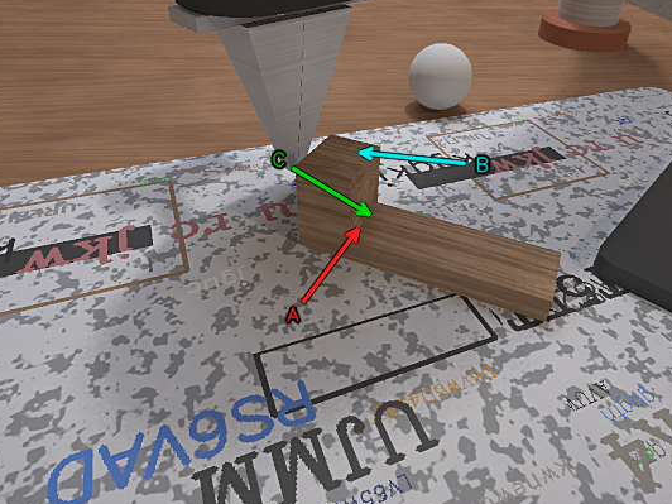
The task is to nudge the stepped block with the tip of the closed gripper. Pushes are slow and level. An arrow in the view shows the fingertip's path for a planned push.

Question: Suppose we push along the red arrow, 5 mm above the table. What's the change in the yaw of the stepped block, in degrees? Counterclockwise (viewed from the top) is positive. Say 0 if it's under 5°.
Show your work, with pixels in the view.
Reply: The push goes from [303, 301] to [357, 229].
In the view, it goes mostly up.
The center of mass is at [393, 224]. Projected to the push's height, it's at [392, 240].
The push's line passes left of the center of mass.
Pushing up, left of the center of mass, turns it clockwise.
Answer: -30
